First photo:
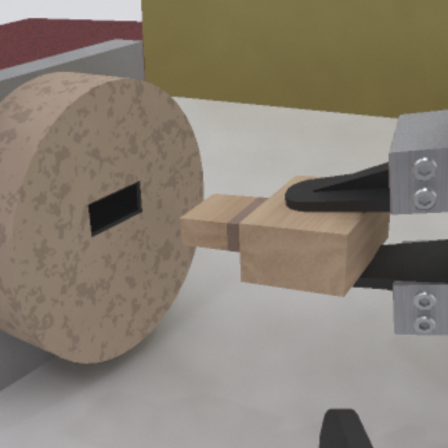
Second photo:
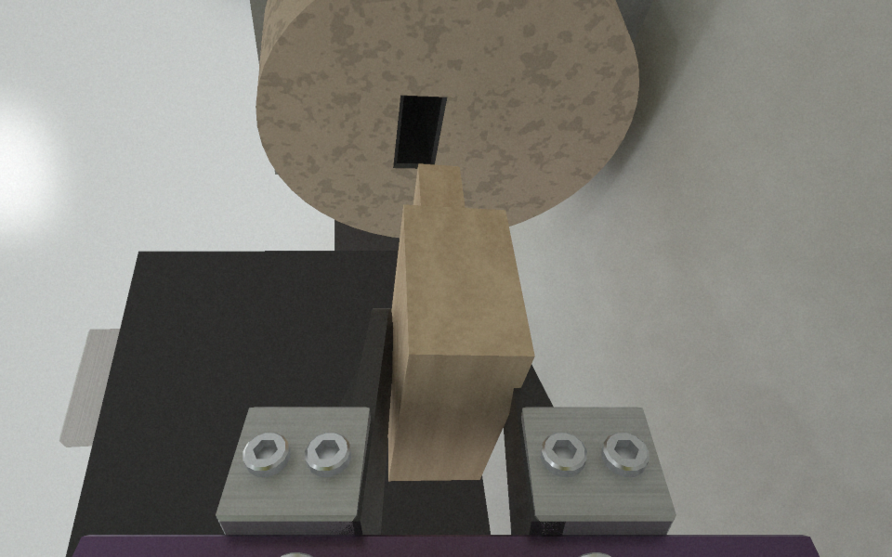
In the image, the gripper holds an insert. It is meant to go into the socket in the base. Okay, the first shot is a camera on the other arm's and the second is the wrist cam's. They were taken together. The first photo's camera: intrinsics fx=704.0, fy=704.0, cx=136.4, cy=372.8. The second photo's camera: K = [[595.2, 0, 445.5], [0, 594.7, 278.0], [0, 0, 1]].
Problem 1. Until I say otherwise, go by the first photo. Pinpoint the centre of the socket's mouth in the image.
(116, 208)

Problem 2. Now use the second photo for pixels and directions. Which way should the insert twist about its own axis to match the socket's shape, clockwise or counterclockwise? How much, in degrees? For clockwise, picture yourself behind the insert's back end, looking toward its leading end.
Counterclockwise, 0.4 degrees

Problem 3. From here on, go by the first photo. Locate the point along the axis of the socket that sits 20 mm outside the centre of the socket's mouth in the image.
(161, 220)

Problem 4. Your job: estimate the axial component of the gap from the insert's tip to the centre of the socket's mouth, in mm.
28.9 mm

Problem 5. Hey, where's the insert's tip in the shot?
(197, 218)

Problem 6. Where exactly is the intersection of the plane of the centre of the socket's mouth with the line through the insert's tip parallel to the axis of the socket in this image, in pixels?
(130, 202)

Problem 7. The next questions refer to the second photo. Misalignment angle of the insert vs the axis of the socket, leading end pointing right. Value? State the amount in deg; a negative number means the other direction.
1.1

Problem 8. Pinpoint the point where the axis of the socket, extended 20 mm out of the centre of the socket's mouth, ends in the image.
(424, 194)

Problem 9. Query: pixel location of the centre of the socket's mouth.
(418, 134)

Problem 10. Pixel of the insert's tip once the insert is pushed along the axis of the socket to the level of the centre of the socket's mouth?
(422, 113)

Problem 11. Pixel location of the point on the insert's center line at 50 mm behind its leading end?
(448, 399)

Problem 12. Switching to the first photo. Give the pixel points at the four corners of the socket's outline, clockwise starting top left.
(90, 206), (138, 184), (140, 210), (93, 233)

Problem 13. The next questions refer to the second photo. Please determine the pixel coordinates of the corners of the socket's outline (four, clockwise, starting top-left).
(404, 98), (442, 100), (430, 166), (396, 165)

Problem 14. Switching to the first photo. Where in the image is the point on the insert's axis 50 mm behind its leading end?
(350, 234)

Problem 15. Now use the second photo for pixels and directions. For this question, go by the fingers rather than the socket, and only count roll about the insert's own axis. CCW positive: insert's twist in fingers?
-7.8°

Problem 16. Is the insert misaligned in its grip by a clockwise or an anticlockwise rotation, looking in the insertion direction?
Clockwise

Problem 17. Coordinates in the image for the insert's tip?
(432, 204)

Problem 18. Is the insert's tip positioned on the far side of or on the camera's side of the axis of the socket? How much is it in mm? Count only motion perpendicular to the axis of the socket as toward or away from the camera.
Camera's side, 7.2 mm

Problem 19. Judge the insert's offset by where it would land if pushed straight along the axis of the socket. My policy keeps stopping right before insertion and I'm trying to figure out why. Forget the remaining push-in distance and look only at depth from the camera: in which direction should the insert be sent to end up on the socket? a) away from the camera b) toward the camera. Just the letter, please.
a

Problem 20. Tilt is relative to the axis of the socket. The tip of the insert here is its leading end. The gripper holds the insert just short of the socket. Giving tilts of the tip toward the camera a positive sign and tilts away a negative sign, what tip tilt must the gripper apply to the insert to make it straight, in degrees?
+9.8°

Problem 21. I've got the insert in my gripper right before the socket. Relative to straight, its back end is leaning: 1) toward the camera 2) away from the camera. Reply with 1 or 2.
1

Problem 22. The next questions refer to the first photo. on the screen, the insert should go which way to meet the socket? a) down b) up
a

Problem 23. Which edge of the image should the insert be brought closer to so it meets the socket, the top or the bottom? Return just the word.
bottom

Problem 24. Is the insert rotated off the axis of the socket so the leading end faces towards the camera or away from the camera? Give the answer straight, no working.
Towards

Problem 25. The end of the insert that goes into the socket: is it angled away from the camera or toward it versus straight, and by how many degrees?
Toward the camera, 7.1°
